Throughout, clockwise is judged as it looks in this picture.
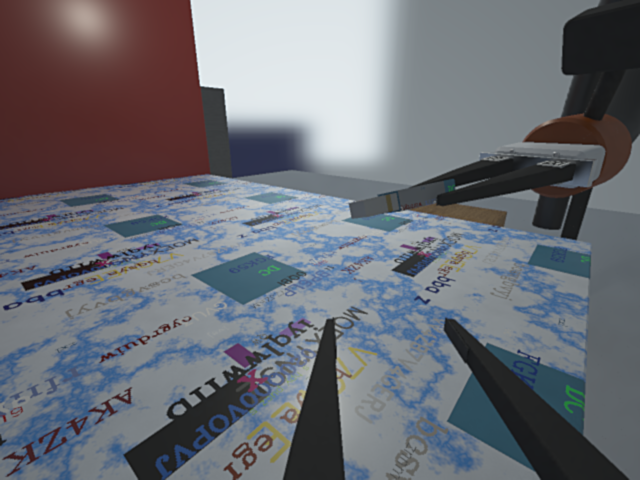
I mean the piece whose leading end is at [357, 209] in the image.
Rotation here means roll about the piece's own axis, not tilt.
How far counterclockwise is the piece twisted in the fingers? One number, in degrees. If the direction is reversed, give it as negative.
18
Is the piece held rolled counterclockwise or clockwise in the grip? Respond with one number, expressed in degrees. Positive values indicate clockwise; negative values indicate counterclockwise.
-18
